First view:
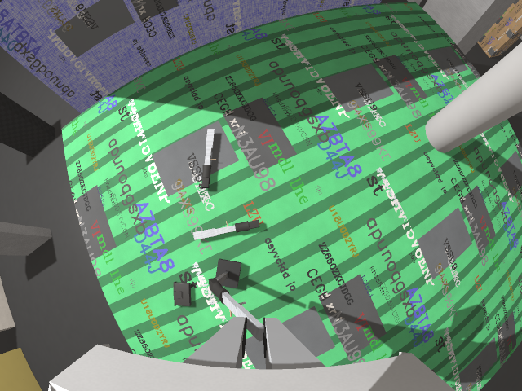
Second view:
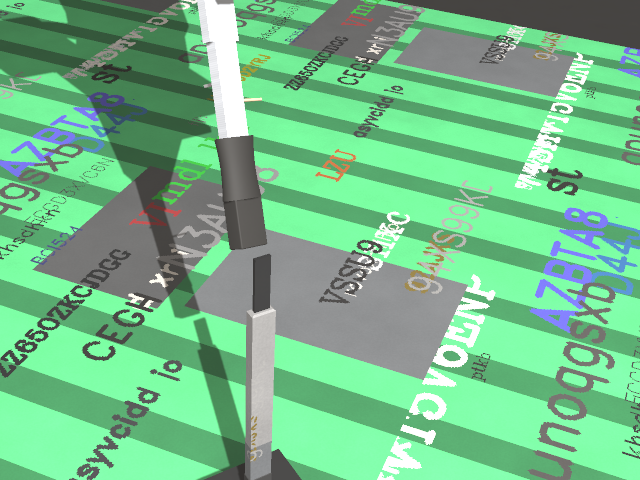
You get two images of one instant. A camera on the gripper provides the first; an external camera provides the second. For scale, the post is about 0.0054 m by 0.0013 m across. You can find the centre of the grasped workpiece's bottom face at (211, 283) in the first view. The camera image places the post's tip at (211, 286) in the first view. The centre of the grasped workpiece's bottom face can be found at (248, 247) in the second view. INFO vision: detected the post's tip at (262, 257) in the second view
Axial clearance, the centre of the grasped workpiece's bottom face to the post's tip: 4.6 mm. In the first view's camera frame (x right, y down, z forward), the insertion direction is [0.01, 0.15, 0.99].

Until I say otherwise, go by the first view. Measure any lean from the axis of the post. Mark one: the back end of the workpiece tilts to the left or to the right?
right
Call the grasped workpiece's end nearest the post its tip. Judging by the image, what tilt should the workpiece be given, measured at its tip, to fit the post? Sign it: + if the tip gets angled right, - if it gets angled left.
29°
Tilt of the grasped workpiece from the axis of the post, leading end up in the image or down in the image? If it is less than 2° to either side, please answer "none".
up
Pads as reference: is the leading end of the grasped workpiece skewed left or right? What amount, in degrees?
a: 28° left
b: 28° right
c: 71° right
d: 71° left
a
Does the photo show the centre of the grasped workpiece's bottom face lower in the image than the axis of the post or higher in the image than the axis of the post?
higher
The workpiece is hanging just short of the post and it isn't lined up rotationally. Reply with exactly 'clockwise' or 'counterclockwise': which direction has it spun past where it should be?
counterclockwise
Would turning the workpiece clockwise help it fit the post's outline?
Yes.
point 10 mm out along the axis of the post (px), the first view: (209, 288)
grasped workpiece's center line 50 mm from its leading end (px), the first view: (233, 306)
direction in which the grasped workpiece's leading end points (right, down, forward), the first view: [-0.48, -0.06, 0.88]
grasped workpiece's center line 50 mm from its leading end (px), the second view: (225, 74)
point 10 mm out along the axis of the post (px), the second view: (262, 229)
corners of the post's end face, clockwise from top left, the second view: (253, 258), (269, 253), (271, 255), (255, 260)
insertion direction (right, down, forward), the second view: [-0.05, 0.82, 0.57]
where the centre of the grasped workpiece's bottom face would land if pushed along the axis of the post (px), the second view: (248, 260)
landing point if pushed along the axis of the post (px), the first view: (213, 282)
